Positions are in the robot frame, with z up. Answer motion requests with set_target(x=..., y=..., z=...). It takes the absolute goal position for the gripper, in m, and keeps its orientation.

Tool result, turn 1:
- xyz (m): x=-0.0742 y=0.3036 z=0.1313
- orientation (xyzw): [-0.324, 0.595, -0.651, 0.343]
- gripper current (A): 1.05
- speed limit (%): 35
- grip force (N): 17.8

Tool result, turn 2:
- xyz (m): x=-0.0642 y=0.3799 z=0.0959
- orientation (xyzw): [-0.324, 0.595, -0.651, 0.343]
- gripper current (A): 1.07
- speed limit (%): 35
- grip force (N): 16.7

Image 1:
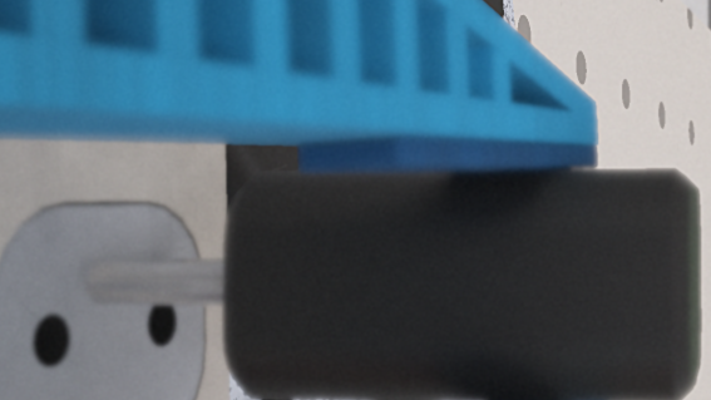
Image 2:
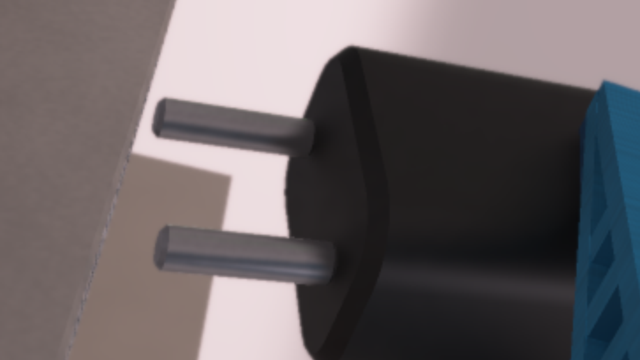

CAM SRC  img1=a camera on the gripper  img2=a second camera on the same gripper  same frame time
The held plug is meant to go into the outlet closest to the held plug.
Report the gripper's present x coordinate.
-0.0642 m
